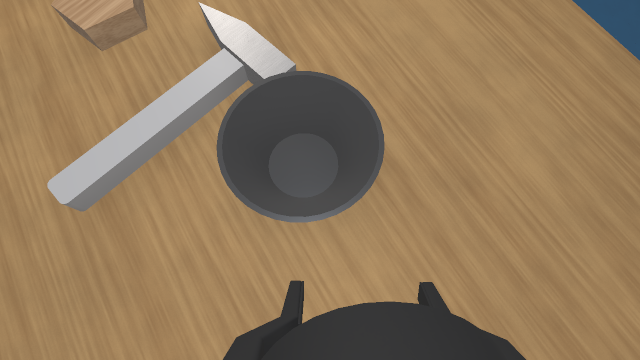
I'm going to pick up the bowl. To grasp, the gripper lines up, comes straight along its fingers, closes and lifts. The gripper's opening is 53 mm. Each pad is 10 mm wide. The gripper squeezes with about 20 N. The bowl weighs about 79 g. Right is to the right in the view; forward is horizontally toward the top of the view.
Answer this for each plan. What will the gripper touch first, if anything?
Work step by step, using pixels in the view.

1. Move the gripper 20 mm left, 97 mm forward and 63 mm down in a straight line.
Path of the gripper's tip: (361, 290) to (318, 154)
Height above the table: 77 mm to 14 mm
After 57 mm, a finger hits the bowl at (287, 216).
Answer: The bowl
